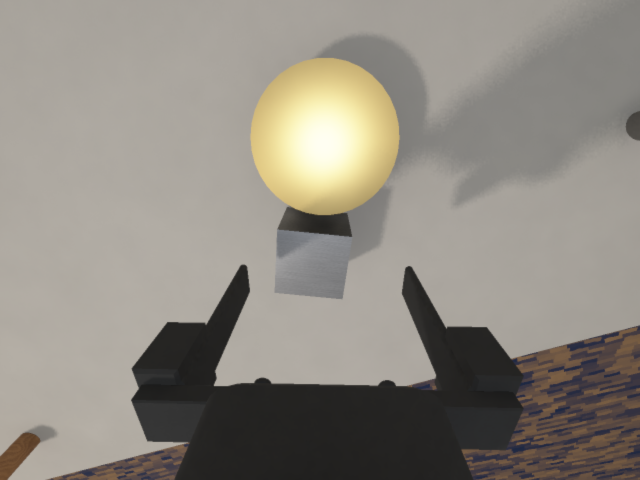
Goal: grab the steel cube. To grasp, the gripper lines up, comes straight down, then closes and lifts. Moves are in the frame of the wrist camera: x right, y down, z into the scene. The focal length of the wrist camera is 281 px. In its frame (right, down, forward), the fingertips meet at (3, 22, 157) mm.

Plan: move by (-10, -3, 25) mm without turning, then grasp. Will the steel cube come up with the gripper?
No.
